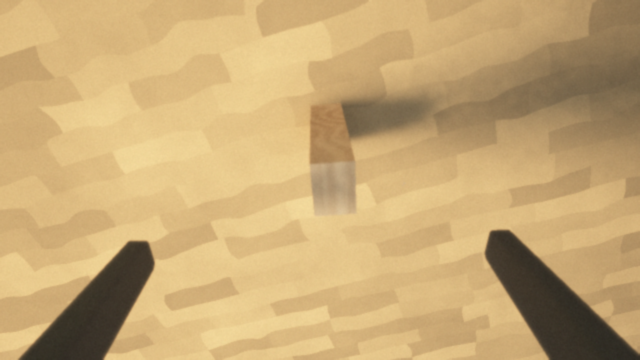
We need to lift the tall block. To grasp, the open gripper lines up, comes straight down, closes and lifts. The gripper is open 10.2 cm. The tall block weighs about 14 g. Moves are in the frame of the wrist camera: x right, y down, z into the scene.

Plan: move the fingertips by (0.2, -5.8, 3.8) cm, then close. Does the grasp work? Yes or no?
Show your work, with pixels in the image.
Open fingertips: (200, 92) and (447, 85)
Their height above the table: 3.4 cm
Way in: clear.
Between the pads: nothing. They close 1.0 cm to the side of it.
Answer: No

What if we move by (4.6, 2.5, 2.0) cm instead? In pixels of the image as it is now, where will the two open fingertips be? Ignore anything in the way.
(307, 311) and (589, 302)

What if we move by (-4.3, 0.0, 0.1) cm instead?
(13, 252) and (347, 242)

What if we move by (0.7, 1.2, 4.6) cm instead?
(218, 259) and (453, 252)

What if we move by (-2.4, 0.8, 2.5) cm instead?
(118, 260) and (391, 252)

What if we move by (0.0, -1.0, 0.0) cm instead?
(152, 220) and (486, 210)

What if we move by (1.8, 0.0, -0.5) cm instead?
(207, 256) and (556, 245)
